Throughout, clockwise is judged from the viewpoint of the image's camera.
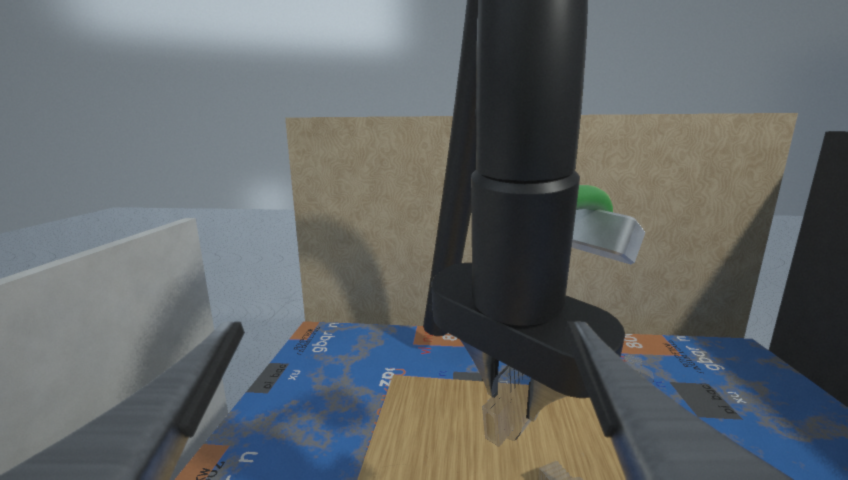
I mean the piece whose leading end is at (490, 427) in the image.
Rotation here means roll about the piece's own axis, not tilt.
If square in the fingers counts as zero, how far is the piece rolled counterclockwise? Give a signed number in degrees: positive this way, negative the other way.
5
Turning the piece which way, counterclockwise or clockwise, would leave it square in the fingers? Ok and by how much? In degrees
5° clockwise
